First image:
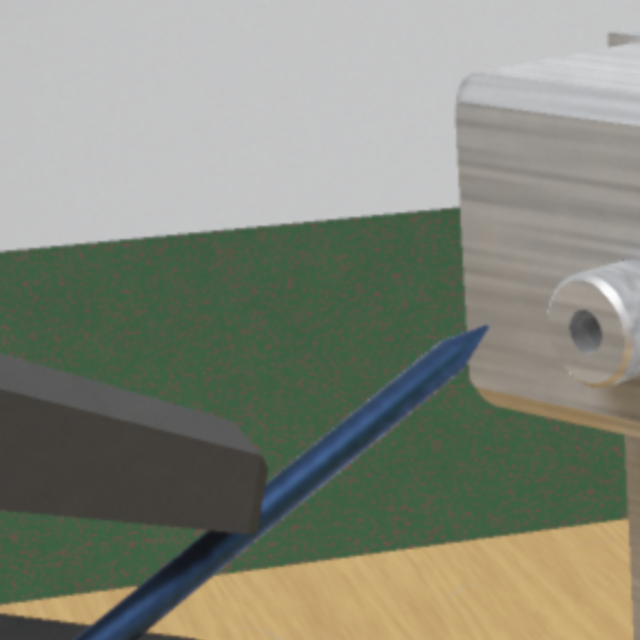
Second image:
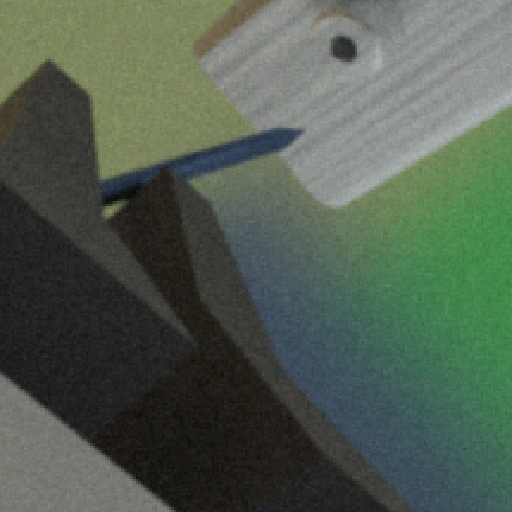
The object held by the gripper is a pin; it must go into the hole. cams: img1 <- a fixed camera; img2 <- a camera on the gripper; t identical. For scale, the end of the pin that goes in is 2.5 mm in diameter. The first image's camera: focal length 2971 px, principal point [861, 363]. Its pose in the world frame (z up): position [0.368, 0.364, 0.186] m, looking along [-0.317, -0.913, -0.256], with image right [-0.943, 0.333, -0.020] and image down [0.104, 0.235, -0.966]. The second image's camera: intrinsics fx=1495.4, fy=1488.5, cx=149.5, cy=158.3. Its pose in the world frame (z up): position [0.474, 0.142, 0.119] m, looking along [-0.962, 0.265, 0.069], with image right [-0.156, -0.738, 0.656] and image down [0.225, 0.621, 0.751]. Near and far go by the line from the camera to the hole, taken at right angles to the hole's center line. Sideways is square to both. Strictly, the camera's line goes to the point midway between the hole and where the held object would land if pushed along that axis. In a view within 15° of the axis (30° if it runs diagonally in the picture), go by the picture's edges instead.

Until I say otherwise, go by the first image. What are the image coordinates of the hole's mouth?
[585, 331]

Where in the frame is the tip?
[486, 326]

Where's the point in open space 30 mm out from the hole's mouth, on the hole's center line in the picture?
[259, 426]

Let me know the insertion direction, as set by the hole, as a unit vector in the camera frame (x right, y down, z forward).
[0.63, -0.21, 0.75]

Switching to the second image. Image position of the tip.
[303, 131]

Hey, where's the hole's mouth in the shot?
[343, 48]

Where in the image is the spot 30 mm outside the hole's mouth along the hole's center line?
[200, 203]

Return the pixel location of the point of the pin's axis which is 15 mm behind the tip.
[197, 164]

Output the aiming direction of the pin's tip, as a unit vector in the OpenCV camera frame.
[0.72, -0.22, 0.66]

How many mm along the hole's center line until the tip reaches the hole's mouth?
11 mm

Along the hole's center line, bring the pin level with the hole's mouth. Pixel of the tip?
[351, 77]

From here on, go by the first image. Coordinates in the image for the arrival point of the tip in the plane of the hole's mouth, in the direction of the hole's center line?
[601, 294]

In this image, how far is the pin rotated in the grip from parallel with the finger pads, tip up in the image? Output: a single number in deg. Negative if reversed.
+35

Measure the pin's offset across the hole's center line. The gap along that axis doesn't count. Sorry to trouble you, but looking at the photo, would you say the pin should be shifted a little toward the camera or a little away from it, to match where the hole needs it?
away

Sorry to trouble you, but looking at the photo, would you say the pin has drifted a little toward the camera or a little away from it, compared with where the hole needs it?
toward

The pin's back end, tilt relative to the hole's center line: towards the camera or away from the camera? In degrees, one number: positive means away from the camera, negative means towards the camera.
+7

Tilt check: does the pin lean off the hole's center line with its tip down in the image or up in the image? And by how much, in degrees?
Up, 20°

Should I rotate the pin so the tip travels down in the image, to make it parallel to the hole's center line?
Yes
